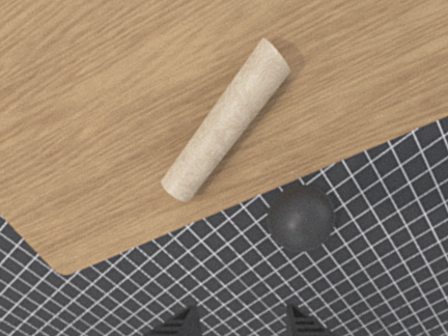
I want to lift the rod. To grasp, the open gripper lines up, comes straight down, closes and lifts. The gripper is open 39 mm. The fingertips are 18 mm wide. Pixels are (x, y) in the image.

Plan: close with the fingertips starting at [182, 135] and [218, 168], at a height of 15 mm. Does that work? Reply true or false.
true
